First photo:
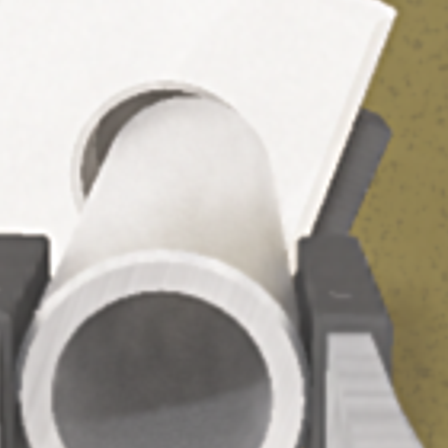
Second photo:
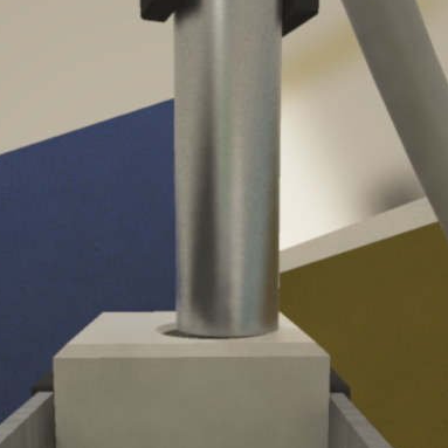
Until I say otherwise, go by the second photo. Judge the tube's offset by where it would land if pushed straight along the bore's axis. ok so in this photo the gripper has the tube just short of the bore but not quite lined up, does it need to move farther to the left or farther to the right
farther to the left
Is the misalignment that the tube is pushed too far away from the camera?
Yes
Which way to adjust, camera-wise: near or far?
Near.
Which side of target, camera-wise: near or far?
Far.
